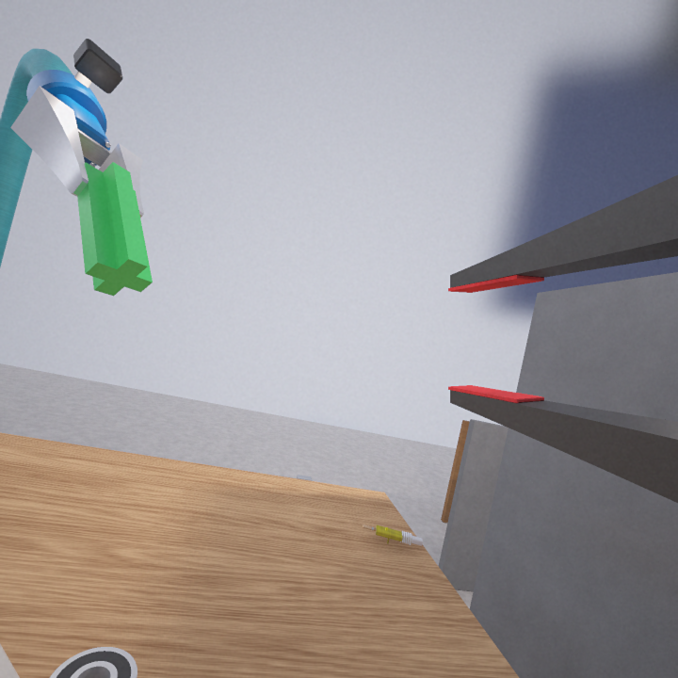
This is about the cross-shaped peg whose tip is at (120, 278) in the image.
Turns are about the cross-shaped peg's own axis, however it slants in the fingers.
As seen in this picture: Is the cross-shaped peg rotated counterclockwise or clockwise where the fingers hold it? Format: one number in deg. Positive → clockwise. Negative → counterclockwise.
-2
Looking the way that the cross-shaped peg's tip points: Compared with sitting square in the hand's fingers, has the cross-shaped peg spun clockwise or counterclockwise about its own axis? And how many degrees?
clockwise, 2°
